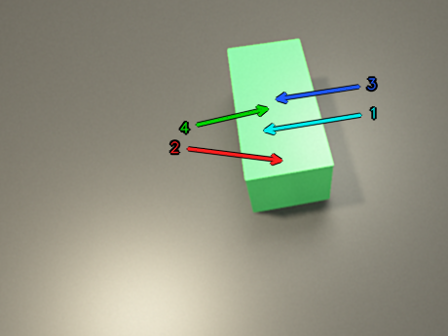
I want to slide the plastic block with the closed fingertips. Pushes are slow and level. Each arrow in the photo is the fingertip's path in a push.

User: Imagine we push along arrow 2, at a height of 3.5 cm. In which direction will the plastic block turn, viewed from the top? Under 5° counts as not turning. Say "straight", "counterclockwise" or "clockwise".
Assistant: counterclockwise

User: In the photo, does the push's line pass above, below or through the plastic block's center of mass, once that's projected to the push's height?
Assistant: Below it

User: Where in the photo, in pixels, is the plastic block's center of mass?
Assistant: [277, 121]

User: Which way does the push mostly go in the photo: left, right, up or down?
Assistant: right
